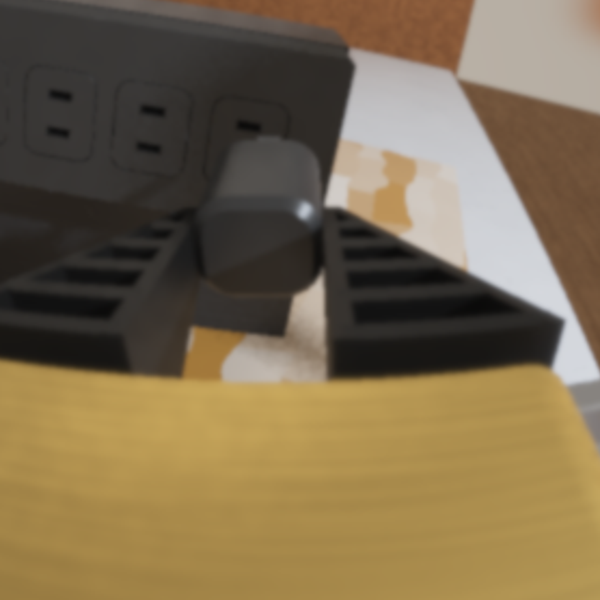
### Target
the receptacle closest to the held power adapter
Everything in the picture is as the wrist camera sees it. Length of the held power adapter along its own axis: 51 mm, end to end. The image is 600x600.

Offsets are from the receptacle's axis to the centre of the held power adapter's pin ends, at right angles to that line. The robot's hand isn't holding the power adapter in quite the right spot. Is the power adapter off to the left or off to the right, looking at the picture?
It's off to the right.
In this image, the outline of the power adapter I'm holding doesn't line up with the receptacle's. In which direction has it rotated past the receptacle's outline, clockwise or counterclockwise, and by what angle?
Counterclockwise, 12°.
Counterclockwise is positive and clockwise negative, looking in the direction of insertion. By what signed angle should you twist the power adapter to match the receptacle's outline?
-12°
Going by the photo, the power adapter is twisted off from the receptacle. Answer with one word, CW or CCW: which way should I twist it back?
CW
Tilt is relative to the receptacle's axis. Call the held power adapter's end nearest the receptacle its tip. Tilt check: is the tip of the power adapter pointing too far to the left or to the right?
right
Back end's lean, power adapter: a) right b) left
b
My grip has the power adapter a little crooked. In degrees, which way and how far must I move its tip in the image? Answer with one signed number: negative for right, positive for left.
5°
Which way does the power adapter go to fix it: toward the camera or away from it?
Away from the camera, 3.3 mm.
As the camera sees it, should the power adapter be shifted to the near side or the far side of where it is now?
the far side
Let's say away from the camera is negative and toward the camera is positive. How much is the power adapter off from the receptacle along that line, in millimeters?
+3.3 mm
